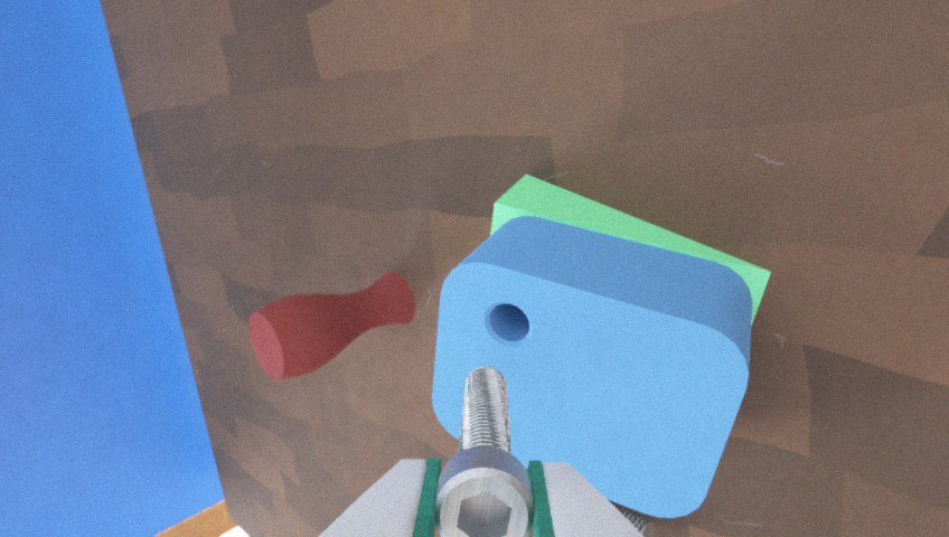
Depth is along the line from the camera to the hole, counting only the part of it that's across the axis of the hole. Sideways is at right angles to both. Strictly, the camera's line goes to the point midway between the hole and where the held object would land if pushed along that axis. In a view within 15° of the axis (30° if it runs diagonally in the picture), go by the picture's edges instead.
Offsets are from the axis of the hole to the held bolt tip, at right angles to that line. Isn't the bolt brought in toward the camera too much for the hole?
No

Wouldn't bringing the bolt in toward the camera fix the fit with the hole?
Yes

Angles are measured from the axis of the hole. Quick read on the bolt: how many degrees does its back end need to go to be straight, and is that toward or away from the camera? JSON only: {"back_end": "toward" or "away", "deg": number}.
{"back_end": "away", "deg": 24}

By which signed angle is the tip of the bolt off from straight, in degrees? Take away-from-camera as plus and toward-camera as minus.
+24°

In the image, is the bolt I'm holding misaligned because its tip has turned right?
No

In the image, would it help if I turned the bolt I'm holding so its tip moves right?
Yes

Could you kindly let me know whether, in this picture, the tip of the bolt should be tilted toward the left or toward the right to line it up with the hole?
The tip should be tilted toward the right.
